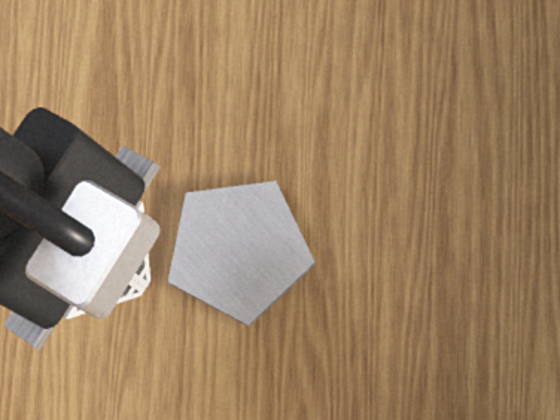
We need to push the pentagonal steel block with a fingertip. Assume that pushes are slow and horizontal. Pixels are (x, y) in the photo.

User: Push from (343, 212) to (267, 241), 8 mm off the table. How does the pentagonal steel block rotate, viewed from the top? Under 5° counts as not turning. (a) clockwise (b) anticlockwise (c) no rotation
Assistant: c
